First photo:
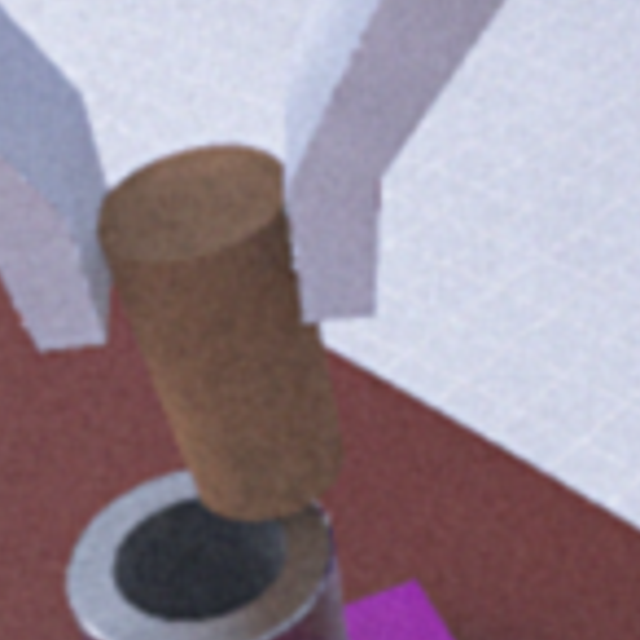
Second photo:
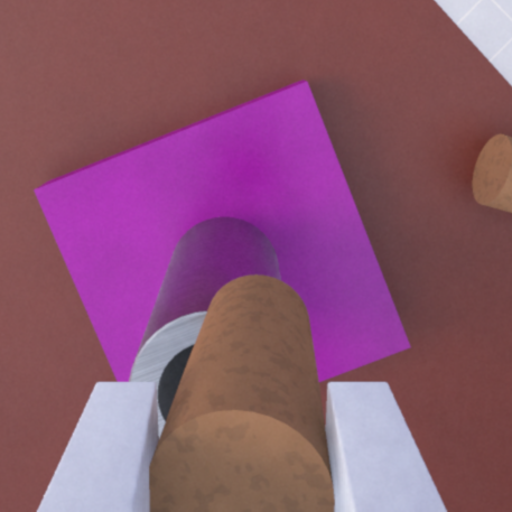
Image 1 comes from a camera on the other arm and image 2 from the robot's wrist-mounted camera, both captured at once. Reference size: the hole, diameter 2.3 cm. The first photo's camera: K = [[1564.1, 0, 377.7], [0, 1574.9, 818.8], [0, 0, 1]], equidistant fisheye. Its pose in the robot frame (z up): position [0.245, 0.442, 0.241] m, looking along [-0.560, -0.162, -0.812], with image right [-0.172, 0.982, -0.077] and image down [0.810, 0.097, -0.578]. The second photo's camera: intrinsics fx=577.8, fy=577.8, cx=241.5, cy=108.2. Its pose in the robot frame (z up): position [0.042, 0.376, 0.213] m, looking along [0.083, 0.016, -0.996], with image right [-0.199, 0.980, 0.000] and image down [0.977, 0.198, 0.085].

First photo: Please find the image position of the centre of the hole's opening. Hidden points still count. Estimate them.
(199, 556)

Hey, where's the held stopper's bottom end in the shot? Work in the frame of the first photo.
(268, 464)

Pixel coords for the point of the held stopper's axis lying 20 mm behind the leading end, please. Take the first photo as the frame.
(236, 352)

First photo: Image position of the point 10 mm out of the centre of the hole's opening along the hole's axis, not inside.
(186, 500)

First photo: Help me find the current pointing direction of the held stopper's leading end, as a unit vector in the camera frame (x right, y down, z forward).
[0.16, 0.54, 0.83]

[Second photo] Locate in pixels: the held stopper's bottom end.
(257, 324)

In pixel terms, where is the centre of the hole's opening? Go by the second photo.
(213, 395)

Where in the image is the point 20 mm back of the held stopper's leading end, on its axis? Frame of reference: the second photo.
(251, 383)

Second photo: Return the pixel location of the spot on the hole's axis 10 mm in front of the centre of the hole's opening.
(211, 426)

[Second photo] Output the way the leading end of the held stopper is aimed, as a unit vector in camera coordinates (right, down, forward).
[0.08, -0.13, 0.99]

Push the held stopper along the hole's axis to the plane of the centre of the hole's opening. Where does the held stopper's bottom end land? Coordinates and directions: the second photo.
(257, 321)

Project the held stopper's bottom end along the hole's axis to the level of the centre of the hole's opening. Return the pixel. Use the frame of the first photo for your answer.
(269, 470)

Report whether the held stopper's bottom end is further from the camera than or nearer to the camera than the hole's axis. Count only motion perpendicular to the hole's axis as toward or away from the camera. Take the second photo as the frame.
Nearer

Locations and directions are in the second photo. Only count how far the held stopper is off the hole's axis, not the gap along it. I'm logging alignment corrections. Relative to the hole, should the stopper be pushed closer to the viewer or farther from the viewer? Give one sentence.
It should be pushed farther from the viewer.

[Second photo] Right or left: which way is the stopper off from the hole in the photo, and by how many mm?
Right, 8.6 mm

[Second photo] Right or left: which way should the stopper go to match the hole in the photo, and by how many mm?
Left, 8.6 mm

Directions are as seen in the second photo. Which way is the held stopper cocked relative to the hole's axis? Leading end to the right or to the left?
Right

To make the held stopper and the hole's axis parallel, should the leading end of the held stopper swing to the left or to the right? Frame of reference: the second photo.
Left

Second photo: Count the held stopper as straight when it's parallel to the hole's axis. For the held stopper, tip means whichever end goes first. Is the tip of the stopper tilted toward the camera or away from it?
toward

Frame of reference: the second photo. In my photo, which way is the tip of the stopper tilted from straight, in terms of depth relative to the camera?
Toward the camera
